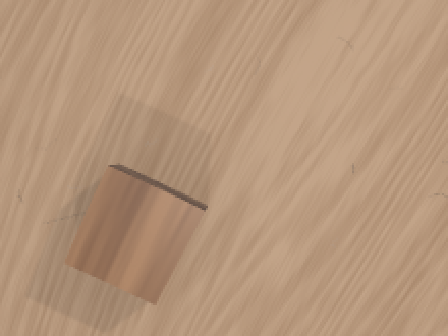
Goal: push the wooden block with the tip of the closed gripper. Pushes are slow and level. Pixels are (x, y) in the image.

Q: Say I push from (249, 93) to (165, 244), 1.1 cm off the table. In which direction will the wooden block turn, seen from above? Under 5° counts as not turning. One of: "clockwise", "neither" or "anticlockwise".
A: clockwise
